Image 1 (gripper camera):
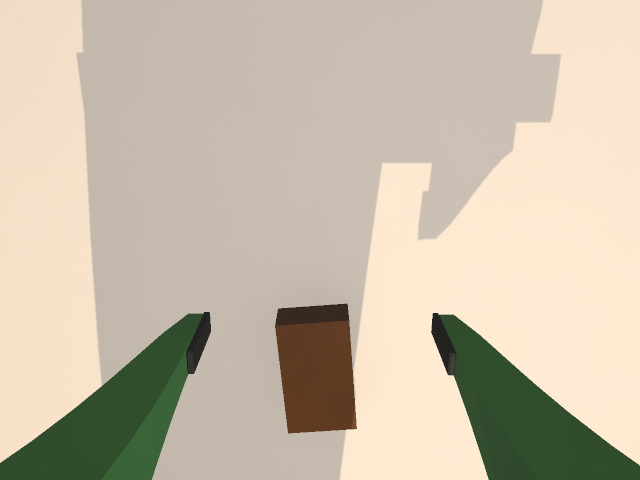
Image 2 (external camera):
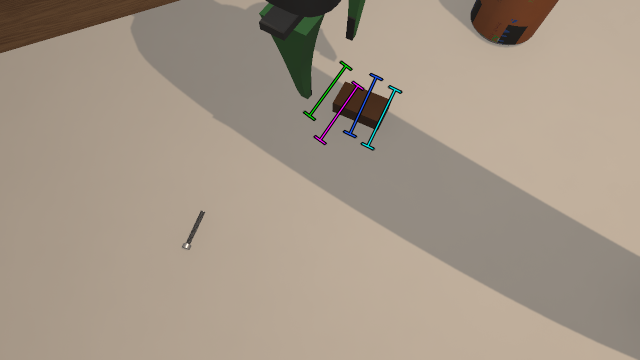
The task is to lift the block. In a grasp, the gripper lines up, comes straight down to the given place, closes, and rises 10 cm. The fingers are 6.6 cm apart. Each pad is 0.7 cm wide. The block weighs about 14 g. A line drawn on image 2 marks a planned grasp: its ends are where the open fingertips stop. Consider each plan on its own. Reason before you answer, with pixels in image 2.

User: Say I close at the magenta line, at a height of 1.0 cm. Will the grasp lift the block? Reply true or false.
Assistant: Open fingertips: (320, 140) and (357, 85)
Way in: clear.
The fingers overlap it by 0.3 cm from their tips.
Width at the pads: 2.8 cm
Once gripped, the pads press on it about 10° from head-on.
Weight: about 14 g
Center of mass: (361, 105), 1.3 cm horizontally from the middle of where it's gripped
The pads can hold that.
Answer: true

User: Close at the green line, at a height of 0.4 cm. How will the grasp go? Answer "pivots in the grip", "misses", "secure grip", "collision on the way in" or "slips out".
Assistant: Open fingertips: (309, 115) and (346, 65)
Way in: clear.
Between the pads: nothing. They close 0.8 cm to the side of it.
Answer: misses
